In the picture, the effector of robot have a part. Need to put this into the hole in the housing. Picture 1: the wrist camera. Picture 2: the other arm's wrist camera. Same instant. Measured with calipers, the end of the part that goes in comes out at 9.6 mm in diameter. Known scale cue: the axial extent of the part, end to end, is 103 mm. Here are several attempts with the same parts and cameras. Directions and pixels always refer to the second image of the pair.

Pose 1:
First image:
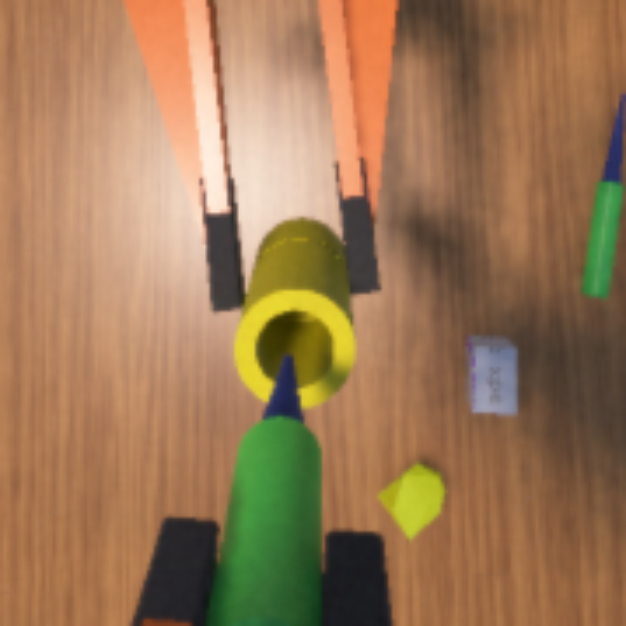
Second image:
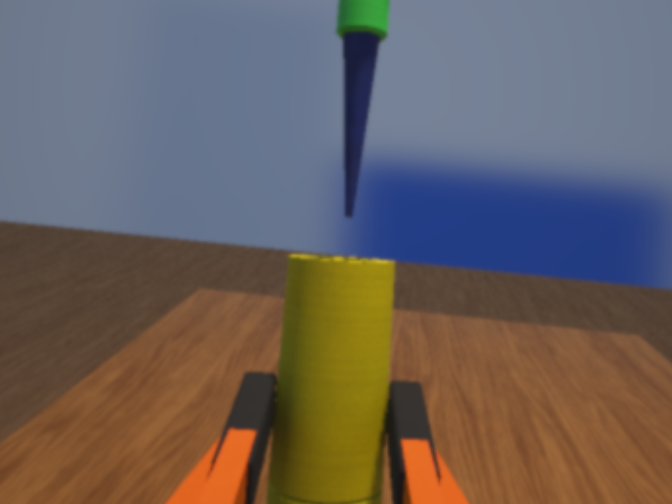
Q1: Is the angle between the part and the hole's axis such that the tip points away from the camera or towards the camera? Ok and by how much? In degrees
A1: 0°
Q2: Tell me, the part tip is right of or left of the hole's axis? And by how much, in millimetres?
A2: right, 1 mm
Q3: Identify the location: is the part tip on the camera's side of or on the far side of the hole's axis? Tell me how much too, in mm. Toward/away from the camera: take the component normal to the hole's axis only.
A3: camera's side, 1 mm
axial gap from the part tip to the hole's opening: 10 mm

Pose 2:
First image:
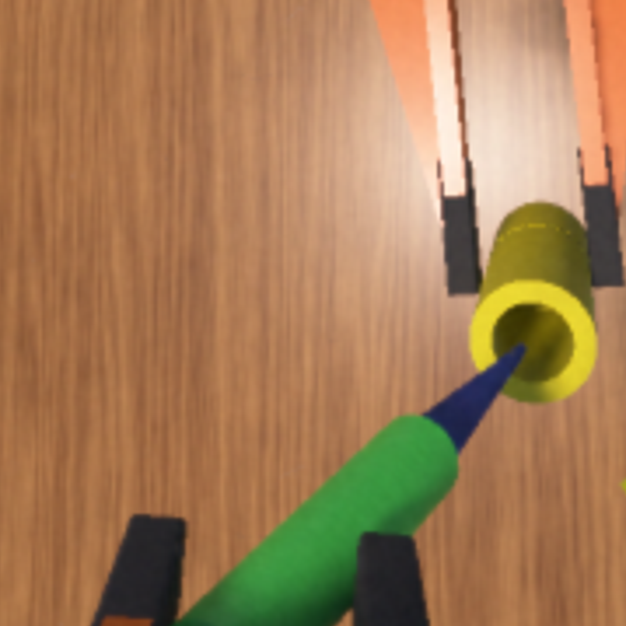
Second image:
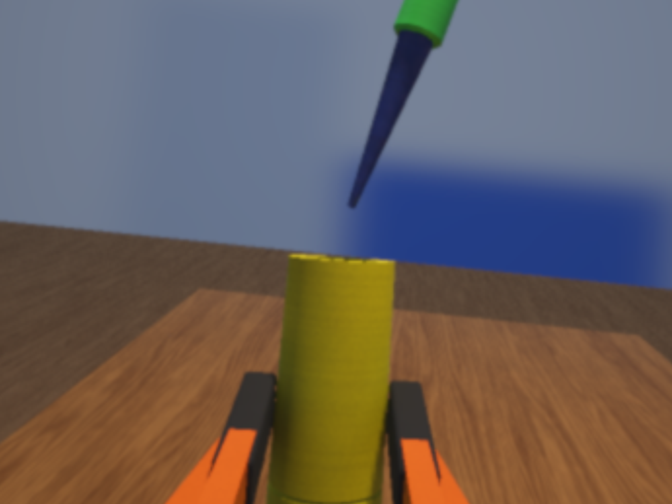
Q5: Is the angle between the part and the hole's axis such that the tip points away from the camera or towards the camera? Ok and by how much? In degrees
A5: 0°
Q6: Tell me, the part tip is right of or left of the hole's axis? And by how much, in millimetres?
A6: right, 1 mm
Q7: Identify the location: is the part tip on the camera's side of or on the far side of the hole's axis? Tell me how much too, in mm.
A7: camera's side, 3 mm
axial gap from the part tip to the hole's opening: 12 mm
